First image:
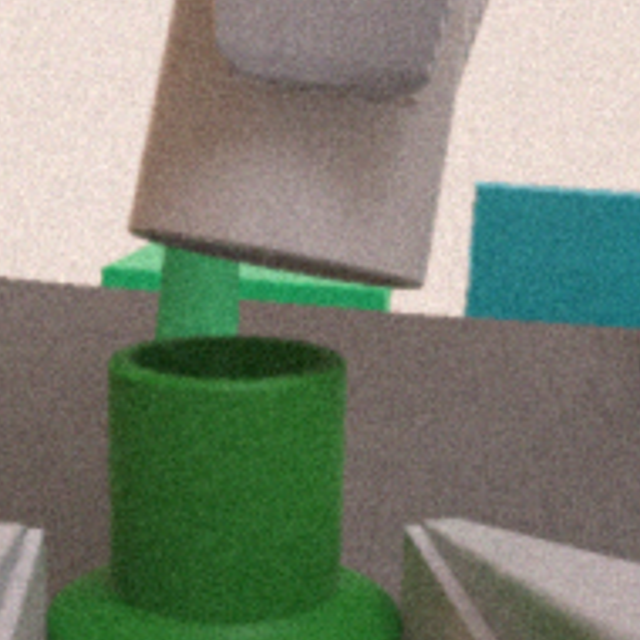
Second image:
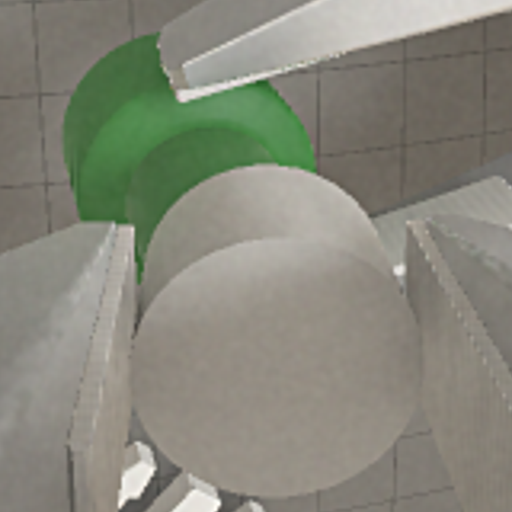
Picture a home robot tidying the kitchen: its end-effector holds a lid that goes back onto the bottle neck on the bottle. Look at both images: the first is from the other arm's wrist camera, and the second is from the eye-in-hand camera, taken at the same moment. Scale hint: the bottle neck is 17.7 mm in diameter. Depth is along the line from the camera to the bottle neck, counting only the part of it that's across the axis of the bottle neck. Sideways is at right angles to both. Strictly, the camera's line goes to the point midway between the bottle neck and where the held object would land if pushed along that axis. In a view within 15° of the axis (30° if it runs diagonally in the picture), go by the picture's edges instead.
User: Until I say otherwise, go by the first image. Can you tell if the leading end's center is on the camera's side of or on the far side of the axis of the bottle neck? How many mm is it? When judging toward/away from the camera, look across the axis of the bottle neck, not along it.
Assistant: Camera's side, 0.6 mm

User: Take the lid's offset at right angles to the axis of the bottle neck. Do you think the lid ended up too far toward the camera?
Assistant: Yes

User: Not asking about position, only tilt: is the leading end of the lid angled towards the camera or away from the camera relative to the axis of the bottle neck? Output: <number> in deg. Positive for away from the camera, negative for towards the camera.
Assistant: -11

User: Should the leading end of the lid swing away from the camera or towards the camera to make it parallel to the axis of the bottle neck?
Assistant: Away

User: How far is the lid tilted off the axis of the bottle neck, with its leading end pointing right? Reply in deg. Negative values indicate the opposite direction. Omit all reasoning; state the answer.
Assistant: -11

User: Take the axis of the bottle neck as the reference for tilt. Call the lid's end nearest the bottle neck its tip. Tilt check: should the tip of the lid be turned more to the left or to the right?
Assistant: right
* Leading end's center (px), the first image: [274, 263]
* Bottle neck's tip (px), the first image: [227, 357]
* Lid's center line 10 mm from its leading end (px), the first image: [299, 129]
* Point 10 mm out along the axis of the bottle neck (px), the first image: [228, 222]
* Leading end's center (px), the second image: [264, 278]
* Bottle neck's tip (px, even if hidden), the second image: [244, 274]
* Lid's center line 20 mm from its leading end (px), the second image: [277, 370]
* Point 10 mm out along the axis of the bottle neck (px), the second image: [271, 326]
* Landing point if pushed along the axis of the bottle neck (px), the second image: [245, 244]
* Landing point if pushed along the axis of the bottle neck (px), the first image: [273, 359]

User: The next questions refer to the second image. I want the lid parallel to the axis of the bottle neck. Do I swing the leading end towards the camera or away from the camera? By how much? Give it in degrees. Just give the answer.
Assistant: Towards, 13 degrees

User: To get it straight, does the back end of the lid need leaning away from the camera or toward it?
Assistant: Away from the camera

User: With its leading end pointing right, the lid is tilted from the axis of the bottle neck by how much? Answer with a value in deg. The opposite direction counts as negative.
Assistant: +7

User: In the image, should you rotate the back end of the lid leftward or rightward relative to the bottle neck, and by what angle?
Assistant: Rightward, 7°

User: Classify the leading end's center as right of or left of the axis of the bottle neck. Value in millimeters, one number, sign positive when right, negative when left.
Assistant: +1.5

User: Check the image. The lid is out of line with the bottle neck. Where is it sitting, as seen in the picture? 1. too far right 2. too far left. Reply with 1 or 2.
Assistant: 1

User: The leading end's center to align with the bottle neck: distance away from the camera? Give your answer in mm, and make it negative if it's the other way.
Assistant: +3.1

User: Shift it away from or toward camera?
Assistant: Away
